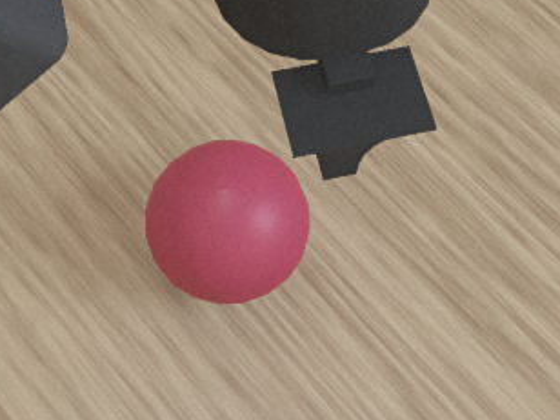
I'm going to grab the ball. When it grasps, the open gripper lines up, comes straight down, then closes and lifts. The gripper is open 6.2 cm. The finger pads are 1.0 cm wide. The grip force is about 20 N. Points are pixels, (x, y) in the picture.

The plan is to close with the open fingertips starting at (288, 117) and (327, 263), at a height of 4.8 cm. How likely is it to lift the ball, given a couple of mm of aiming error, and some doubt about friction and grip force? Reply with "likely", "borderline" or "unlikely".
unlikely
